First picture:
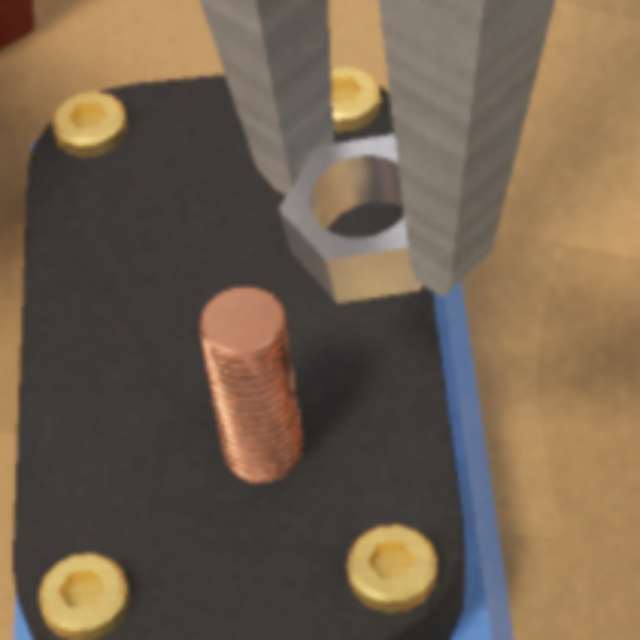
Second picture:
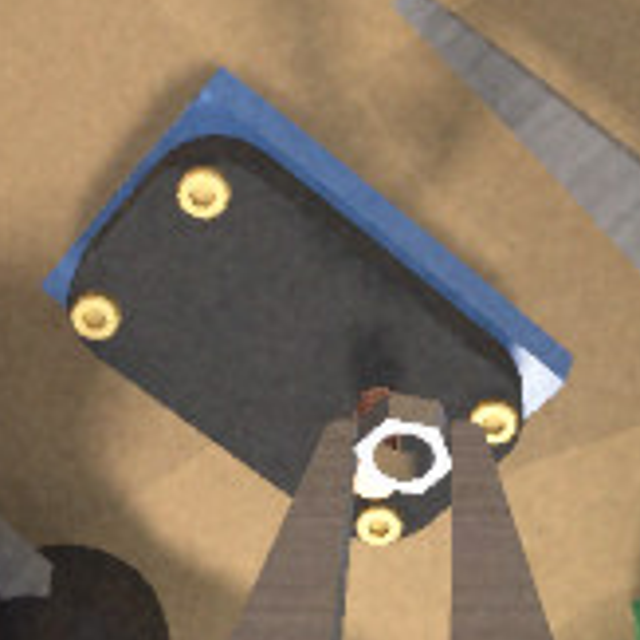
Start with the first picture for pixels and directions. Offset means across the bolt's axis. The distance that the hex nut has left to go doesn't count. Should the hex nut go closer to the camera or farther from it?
Closer

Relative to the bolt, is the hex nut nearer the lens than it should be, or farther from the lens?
Farther

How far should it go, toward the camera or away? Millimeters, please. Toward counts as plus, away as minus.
+2.9 mm

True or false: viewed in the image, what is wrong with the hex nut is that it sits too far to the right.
True

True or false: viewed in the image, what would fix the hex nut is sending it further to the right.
False

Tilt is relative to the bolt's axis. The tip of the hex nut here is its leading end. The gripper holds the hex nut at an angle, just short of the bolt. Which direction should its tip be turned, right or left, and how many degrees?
Left, 5 degrees

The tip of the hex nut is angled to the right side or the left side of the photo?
It is angled to the right side.
